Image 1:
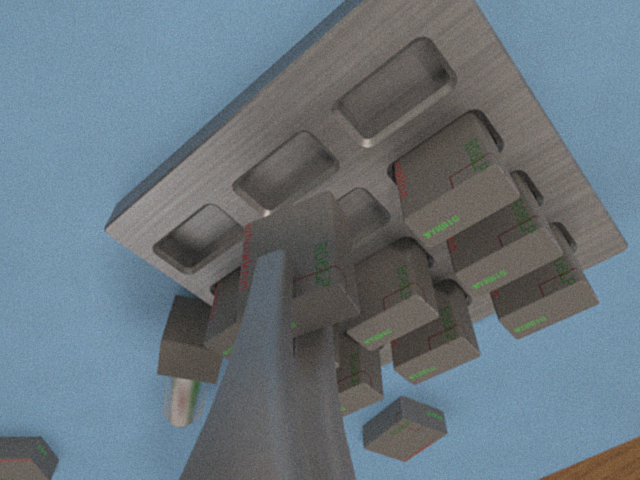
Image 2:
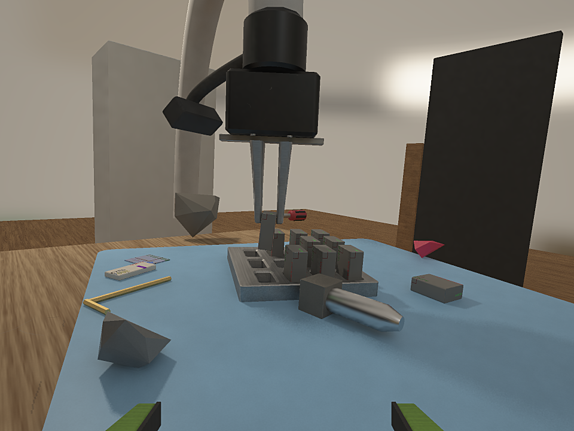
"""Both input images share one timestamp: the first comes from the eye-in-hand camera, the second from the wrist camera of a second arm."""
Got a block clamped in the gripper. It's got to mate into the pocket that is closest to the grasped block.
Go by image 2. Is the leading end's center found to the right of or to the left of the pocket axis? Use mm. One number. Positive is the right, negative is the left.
+7
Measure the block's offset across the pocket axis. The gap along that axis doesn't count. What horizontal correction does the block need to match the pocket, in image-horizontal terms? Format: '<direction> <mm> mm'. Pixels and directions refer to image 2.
left 7 mm
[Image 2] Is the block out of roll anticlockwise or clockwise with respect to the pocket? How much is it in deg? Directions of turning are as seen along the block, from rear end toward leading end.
14° clockwise
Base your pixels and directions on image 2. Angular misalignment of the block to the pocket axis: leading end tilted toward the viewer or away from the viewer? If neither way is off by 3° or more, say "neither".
neither
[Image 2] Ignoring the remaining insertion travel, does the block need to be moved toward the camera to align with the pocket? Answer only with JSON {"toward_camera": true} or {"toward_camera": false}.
{"toward_camera": true}
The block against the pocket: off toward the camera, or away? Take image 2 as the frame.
away
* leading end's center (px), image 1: (296, 223)
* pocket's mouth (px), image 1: (285, 176)
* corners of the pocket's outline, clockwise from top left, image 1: (234, 187), (304, 132), (337, 166), (268, 215)
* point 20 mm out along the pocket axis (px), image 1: (280, 215)
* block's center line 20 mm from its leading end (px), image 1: (297, 272)
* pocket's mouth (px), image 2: (258, 263)
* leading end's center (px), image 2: (265, 247)
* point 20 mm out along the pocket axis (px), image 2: (258, 243)
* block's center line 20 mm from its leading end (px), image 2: (267, 227)
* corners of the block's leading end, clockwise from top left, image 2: (259, 243), (272, 245), (271, 251), (257, 249)
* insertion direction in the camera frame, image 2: [-0.06, 0.99, 0.13]
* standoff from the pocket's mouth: 17 mm
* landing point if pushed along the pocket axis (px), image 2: (264, 263)
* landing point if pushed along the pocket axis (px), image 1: (299, 190)
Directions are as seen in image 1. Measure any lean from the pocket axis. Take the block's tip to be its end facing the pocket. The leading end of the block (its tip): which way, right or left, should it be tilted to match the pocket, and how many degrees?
Right, 3°
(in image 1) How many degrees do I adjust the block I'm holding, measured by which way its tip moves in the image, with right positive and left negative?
3°
